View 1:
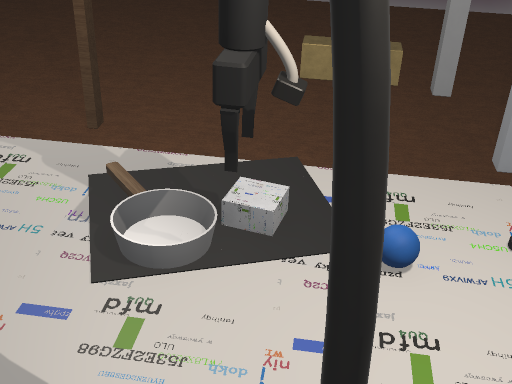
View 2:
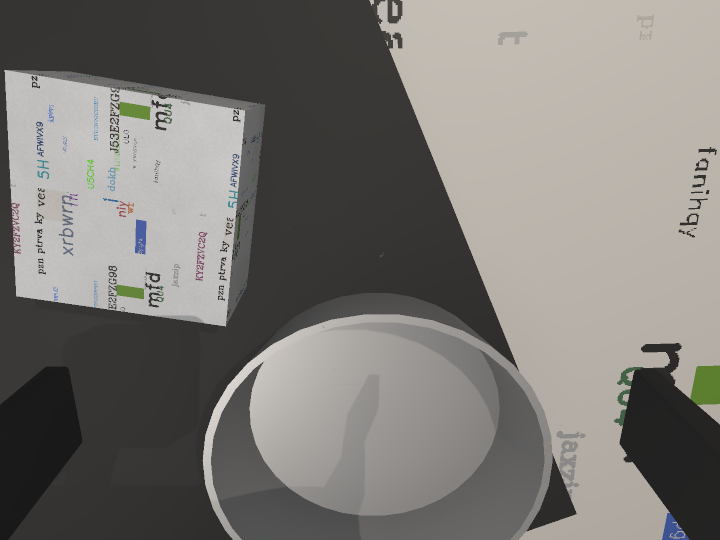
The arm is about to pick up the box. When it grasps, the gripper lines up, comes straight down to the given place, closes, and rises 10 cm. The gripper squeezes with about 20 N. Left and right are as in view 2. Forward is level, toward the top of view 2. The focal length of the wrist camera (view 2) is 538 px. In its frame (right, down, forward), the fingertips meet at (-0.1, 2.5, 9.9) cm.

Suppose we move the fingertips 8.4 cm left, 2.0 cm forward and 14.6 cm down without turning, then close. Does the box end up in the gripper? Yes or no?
Yes

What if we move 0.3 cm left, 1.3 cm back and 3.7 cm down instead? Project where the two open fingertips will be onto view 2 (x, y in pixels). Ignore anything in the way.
(143, 366) and (537, 368)

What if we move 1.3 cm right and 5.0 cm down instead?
(213, 300) and (586, 302)

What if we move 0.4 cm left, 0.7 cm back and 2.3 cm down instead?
(113, 374) and (558, 376)
